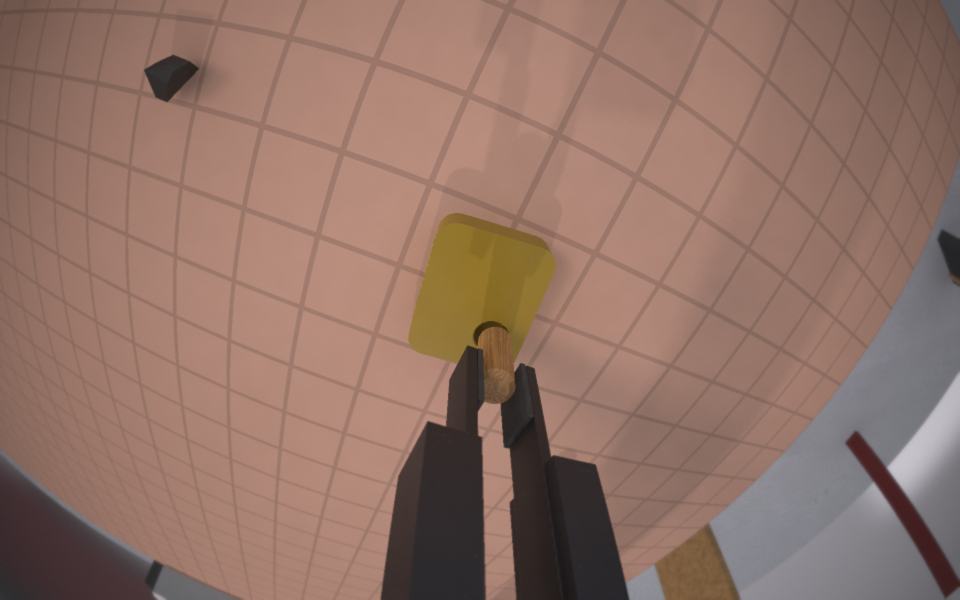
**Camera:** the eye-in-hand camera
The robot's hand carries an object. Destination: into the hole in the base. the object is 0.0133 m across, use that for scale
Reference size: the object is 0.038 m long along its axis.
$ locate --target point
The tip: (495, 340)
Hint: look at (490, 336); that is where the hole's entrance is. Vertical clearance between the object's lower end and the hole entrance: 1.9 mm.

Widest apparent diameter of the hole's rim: 34 px
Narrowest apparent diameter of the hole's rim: 28 px
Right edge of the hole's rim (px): (507, 334)
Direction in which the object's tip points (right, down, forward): [0.04, -0.32, 0.95]
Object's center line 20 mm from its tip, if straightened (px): (498, 371)
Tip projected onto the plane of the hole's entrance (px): (494, 337)

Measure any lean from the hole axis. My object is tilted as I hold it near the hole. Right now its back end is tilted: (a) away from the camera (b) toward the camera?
b

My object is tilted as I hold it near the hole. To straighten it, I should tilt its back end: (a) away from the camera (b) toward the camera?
a

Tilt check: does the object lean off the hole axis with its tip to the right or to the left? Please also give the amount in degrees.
3° right

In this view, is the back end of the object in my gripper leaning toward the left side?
Yes

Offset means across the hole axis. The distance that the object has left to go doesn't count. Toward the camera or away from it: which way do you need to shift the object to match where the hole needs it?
Toward
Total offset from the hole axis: 1.7 mm
